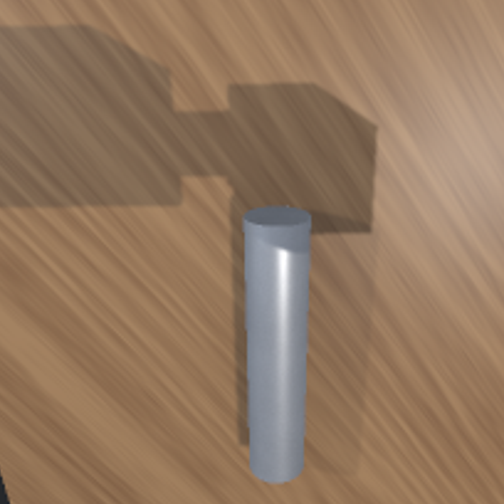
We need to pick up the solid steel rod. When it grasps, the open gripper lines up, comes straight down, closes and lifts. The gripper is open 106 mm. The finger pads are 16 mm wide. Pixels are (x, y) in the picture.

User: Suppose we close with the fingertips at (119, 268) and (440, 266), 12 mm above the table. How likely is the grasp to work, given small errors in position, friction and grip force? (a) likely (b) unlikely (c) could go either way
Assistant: c
